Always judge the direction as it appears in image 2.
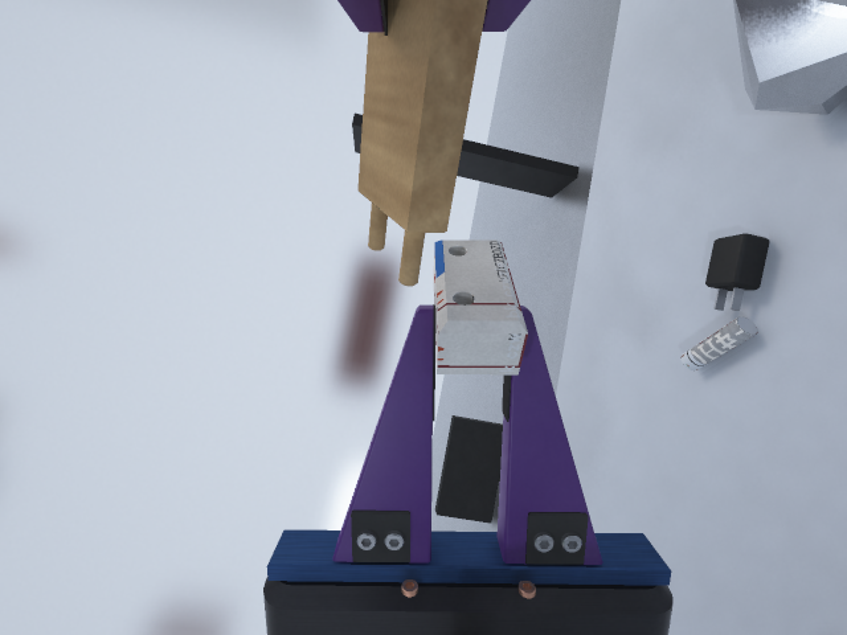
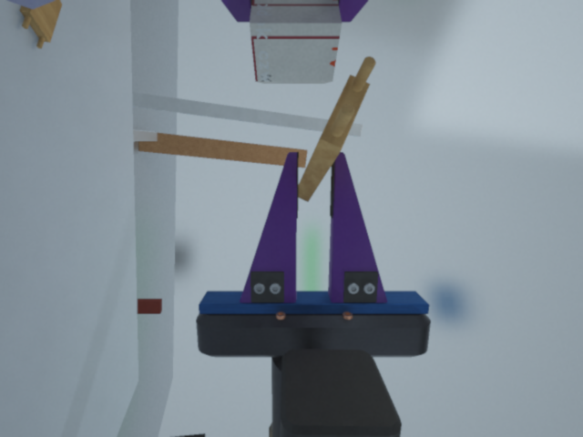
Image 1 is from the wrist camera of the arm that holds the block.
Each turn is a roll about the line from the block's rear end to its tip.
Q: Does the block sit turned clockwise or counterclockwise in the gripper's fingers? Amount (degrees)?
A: 24.2° clockwise
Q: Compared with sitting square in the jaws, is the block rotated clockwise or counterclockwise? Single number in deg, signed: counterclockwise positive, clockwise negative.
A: -24.2
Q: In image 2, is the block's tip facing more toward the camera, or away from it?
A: toward
